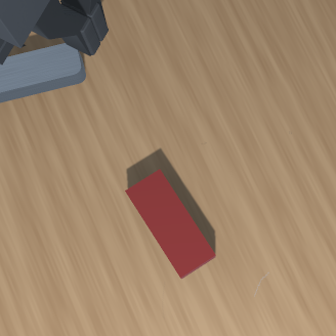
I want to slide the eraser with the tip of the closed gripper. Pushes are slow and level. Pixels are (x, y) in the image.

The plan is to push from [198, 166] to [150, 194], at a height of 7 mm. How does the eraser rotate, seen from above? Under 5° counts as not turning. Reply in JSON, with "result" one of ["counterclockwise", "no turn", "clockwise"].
{"result": "counterclockwise"}
